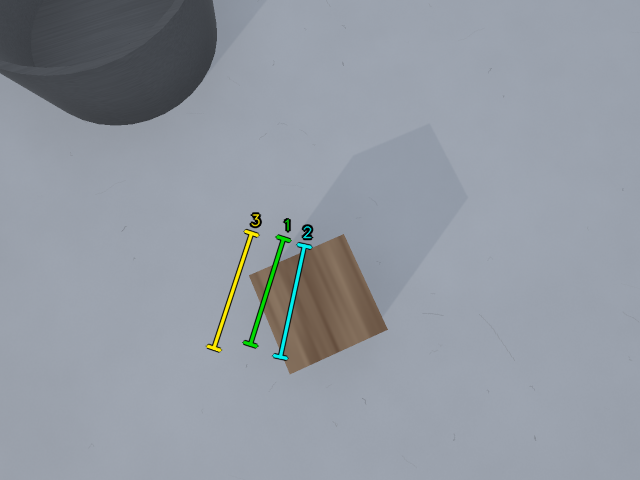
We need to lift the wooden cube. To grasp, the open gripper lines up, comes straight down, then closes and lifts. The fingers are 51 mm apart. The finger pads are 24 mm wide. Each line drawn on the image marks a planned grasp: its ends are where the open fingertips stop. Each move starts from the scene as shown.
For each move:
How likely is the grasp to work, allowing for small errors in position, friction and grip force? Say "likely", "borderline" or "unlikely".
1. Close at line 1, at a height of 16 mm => unlikely
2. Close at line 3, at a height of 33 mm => unlikely
